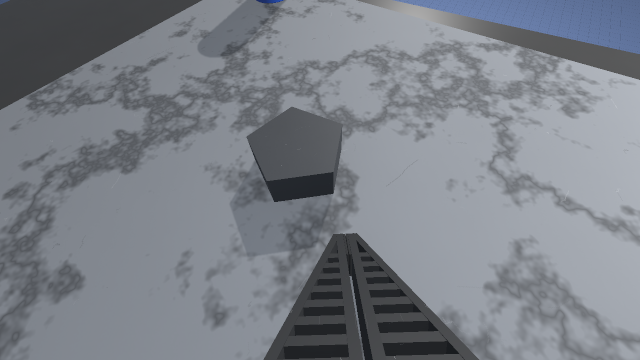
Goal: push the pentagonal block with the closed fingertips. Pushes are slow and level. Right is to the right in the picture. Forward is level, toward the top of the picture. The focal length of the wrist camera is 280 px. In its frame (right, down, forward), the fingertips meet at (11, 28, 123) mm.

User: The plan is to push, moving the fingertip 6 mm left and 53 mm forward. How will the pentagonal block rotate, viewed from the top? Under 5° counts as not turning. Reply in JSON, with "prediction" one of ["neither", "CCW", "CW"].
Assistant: {"prediction": "CCW"}
